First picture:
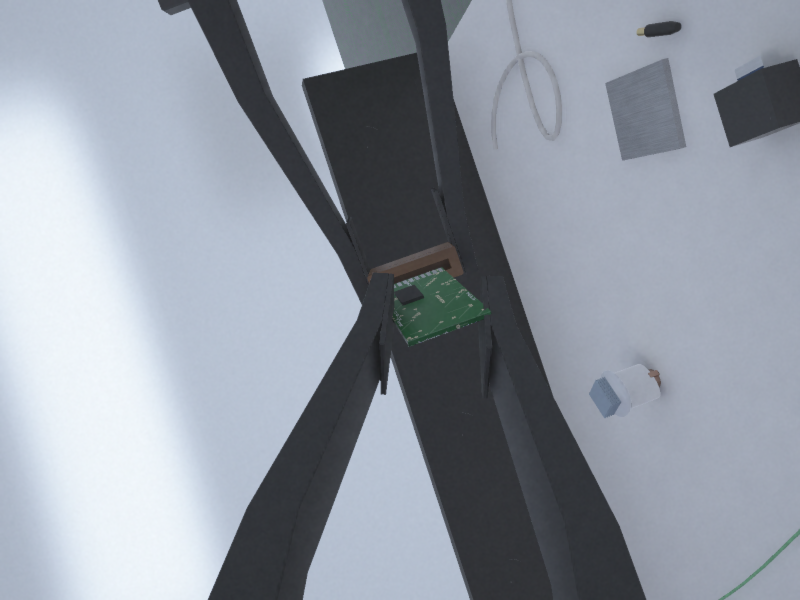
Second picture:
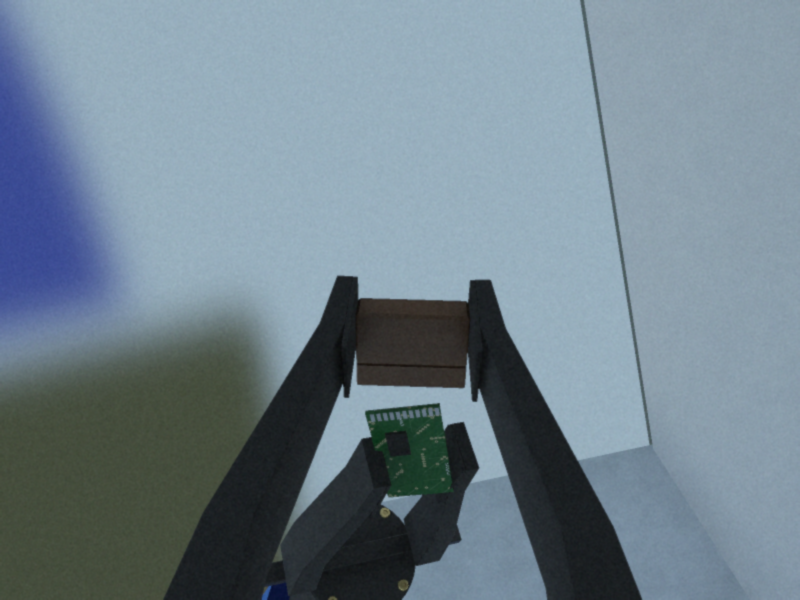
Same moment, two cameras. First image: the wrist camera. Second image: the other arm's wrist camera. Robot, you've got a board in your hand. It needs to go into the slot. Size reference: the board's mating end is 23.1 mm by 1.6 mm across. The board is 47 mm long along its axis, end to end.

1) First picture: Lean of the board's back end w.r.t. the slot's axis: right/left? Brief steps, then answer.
Tip at x=409, y=281
30 mm back along its center line: x=433, y=309
If it were straight, that would be at x=411, y=294
The difference has a component of 22.2 px right
At about 3.58 px/mm, that's 22.2 / 3.58 = 6.2 mm
Its back end leans asin(6.2 / 30) = 12° that way, so its tip points left
Final answer: Right

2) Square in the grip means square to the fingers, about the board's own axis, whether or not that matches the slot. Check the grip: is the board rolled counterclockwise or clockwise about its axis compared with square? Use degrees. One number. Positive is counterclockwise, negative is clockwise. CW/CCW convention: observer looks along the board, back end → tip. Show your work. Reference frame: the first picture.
Across its tip, its midline runs from x=375, y=293 to x=442, y=269
Square in the fingers, that would run from x=373, y=282 to x=443, y=279
So it's rolled about 17° counterclockwise
Final answer: 17

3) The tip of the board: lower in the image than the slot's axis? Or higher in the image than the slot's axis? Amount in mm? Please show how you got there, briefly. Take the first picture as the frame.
Tip at x=409, y=281, slot at x=415, y=275
Gap along the axis ≈ 11.9 mm
Pushed straight in, it lands at x=408, y=276
Its miss has a component of 1.4 px down in the image
Scale that way ≈ 2.92 px/mm
Offset = 1.4 / 2.92 = 0.5 mm
Final answer: Lower, 0.5 mm

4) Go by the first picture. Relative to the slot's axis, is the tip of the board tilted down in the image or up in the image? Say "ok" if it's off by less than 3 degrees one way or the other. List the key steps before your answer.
Tip at x=409, y=281
30 mm back along its center line: x=433, y=309
If it were straight, that would be at x=411, y=294
The difference has a component of 15.1 px down in the image
At about 3.54 px/mm, that's 15.1 / 3.54 = 4.3 mm
Its back end leans asin(4.3 / 30) = 8° that way, so its tip points up in the image
Final answer: Up

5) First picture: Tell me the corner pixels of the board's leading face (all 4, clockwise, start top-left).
x=374, y=290, x=441, y=267, x=442, y=271, x=376, y=295

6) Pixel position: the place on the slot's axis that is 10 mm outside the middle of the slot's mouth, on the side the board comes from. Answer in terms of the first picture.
x=416, y=278

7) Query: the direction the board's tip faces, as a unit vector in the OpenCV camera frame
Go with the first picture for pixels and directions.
[-0.21, -0.29, 0.93]

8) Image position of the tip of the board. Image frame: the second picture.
x=402, y=408

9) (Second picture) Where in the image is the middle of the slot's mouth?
x=411, y=376

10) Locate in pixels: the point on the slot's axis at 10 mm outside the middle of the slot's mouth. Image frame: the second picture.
x=410, y=402

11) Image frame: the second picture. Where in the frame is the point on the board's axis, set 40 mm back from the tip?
x=418, y=481

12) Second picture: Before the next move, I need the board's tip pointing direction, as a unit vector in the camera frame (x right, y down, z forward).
[-0.14, -0.74, -0.65]

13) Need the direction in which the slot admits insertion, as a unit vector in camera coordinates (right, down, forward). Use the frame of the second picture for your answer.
[0.01, -0.87, -0.50]

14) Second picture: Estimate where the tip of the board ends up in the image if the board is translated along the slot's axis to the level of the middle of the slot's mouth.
x=402, y=376

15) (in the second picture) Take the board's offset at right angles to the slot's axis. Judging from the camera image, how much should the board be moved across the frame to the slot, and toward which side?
2.4 mm toward the right

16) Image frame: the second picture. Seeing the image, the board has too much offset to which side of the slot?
The left
